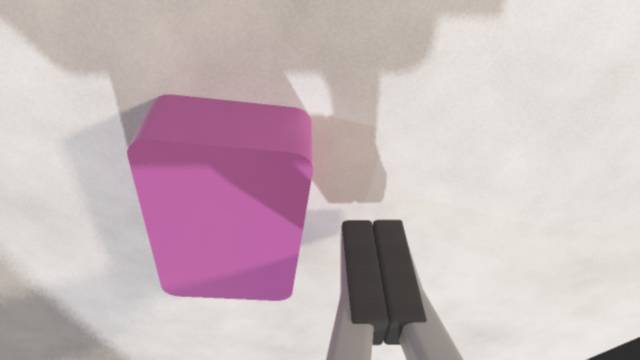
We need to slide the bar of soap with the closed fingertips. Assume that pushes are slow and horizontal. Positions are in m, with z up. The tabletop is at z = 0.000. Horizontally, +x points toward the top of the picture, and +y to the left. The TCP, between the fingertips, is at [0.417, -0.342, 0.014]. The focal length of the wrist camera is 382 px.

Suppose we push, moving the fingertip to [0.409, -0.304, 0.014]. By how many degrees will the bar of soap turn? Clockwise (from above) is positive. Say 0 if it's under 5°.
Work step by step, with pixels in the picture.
The push goes from [370, 233] to [269, 249].
In the picture, it goes mostly left.
The center of mass is at [230, 212]. Projected to the push's height, it's at [229, 218].
The push's line passes below the center of mass.
Pushing left, below the center of mass, turns it clockwise.
Answer: 23
